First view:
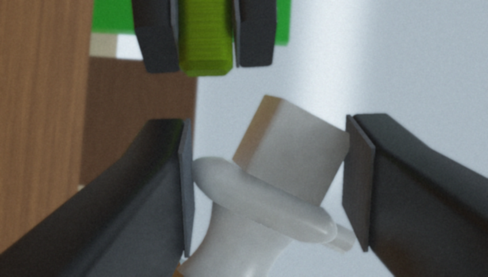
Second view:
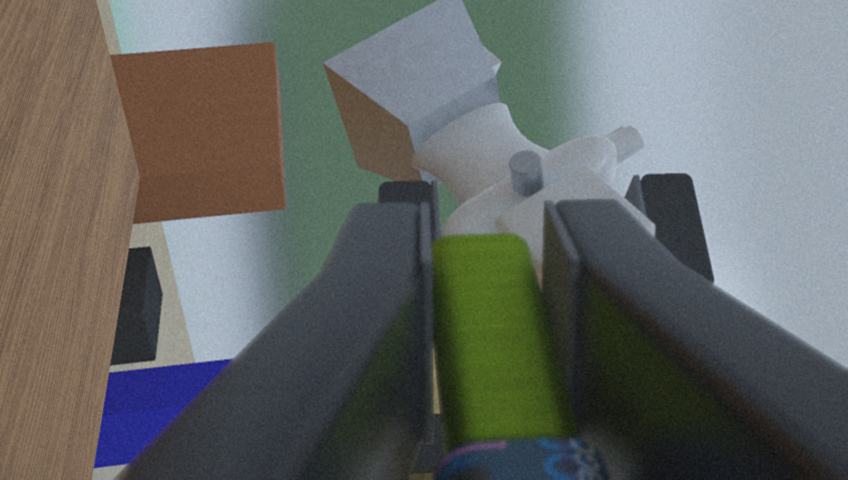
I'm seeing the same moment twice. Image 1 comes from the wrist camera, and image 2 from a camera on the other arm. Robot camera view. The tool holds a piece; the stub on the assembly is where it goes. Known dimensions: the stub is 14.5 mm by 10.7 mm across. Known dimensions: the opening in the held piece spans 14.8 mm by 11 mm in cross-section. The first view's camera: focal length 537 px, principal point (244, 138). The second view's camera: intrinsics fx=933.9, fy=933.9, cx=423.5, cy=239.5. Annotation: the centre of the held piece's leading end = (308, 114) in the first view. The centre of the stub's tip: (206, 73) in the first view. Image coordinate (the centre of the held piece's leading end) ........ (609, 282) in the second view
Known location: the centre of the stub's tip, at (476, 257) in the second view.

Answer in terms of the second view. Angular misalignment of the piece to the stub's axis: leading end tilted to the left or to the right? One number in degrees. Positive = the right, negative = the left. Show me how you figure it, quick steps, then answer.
Leading end at (609, 282)
50 mm back along its center line: (448, 124)
If it were straight, that would be at (557, 142)
The difference has a component of 99.5 px to the left
At about 4.89 px/mm, that's 99.5 / 4.89 = 20.3 mm
Its rear end leans asin(20.3 / 50) = 24° that way, so its leading end points to the right
Final answer: 24

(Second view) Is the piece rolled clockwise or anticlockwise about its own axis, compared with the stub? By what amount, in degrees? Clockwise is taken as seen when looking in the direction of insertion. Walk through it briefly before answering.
Across its leading end, its midline runs from (561, 313) to (655, 252)
Matched to the stub, that would run from (562, 303) to (653, 262)
So it's rolled about 15° clockwise
Final answer: 15° clockwise

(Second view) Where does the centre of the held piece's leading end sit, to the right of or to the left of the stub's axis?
right

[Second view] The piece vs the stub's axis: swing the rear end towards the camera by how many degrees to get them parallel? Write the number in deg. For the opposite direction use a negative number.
-19

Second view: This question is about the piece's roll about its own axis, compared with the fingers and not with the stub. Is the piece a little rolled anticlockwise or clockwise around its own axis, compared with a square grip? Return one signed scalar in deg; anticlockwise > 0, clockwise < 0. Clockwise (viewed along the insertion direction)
-12

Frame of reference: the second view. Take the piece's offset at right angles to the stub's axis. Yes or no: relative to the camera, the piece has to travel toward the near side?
Yes

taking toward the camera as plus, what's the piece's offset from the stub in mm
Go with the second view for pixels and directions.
-23.1 mm
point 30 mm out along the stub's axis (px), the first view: (208, 185)
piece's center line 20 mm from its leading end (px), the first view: (269, 190)
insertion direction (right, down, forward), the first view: [-0.03, -0.99, 0.15]
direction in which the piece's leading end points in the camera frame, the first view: [0.45, -0.89, -0.03]
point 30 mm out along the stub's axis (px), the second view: (458, 155)
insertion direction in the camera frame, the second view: [0.06, 0.56, -0.83]
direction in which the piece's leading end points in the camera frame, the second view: [0.52, 0.61, -0.60]
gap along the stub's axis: 15.1 mm
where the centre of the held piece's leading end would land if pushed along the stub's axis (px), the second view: (630, 340)
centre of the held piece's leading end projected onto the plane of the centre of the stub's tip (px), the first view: (305, 52)

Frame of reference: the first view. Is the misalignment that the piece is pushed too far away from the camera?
No

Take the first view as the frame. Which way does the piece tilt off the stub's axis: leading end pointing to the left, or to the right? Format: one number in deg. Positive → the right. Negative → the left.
29
